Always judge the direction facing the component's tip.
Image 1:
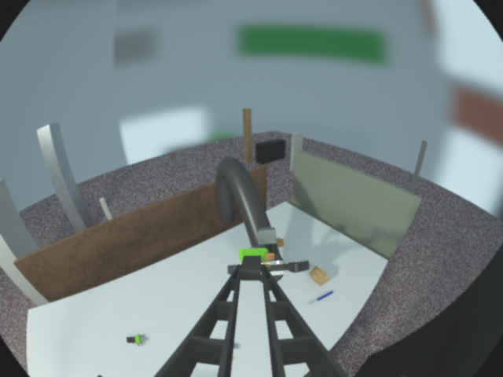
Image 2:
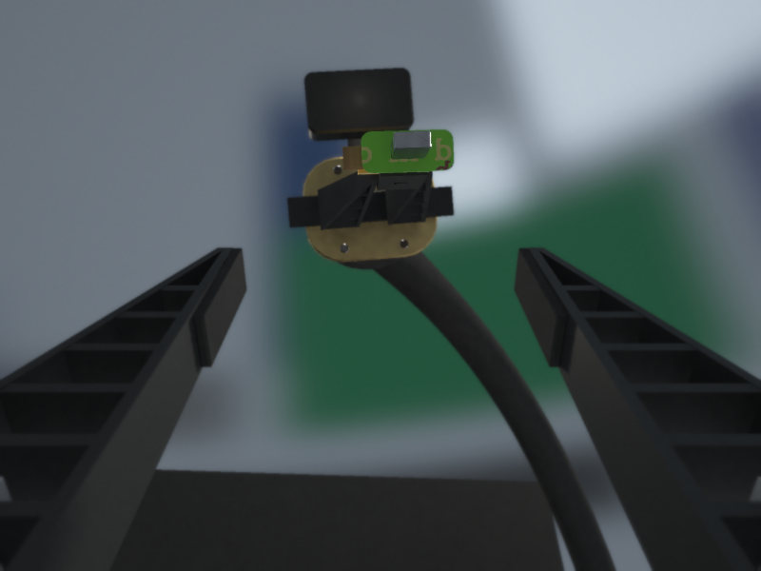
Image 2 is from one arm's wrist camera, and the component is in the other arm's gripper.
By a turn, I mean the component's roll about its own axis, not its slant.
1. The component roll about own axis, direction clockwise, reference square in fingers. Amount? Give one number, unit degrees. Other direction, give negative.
+2
